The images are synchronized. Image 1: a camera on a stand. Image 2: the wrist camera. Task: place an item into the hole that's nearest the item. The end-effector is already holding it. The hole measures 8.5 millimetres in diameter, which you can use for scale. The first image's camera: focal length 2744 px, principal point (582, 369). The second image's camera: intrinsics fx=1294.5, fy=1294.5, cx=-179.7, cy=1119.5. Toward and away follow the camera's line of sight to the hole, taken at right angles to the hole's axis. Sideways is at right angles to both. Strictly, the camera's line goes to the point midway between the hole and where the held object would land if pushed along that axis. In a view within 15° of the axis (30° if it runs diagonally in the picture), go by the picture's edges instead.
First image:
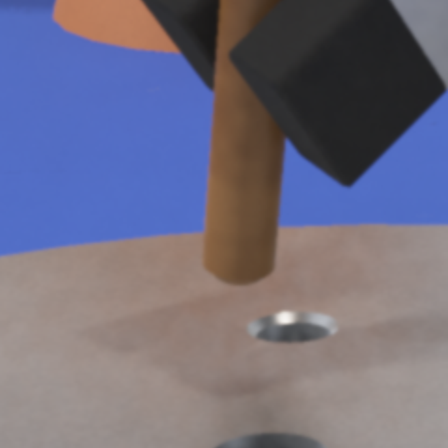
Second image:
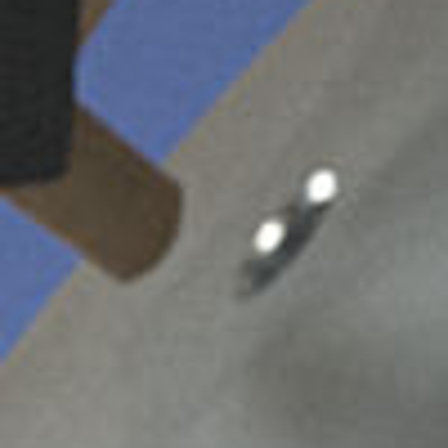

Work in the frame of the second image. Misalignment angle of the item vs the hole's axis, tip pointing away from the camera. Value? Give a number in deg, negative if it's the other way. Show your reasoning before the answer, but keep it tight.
If it were straight, the item would be seen about 74° from end-on
It's seen about 63° from end-on
Its tail end leans 74 - 63 = 11° towards the camera, so its tip points away from the camera
=> 11
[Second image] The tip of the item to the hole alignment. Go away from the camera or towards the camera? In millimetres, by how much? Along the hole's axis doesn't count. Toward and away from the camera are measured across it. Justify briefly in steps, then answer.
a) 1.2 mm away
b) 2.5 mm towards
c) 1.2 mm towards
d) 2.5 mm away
The second image: tip at (157, 242), hole at (282, 240)
The first image: tip at (237, 273), hole at (293, 327)
Let g be the gap along the axis, d the offset away from the second image's camera, and s the offset downward in the second image
s ≈ 5.9 mm
In the second image it looks 8.0 mm out along the axis: 0.95 g + 0.32 d - 0.01 s = 8.0
In the first image it looks -5.8 mm across the axis (right is positive): -0.75 d - 0.66 s = -5.8
Solving: g = 7.6 mm, d = 2.5 mm
=> b
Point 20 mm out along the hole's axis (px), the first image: (285, 156)
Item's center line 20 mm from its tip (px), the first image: (250, 110)
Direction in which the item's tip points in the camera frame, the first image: [-0.13, 0.85, 0.50]
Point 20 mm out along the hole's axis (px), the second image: (100, 61)
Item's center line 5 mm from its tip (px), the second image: (113, 208)
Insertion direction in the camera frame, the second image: [0.82, 0.41, 0.39]
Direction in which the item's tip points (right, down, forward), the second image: [0.84, 0.21, 0.50]
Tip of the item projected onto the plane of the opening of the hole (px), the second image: (221, 301)
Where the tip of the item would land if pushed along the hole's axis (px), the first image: (241, 337)
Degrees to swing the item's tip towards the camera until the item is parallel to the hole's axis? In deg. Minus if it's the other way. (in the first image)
11
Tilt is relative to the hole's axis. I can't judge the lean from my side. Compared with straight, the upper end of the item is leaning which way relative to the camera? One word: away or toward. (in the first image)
toward
